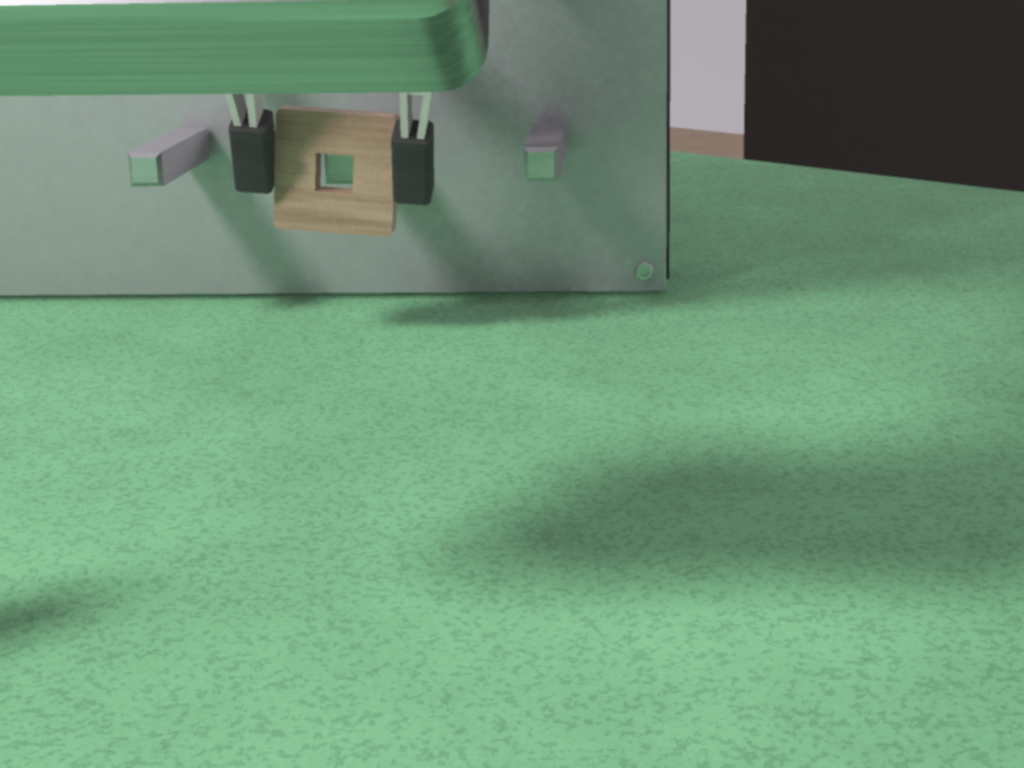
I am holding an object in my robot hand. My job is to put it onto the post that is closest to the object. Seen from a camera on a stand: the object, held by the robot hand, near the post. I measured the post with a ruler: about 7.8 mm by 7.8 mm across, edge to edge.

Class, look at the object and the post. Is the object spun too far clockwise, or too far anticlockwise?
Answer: clockwise
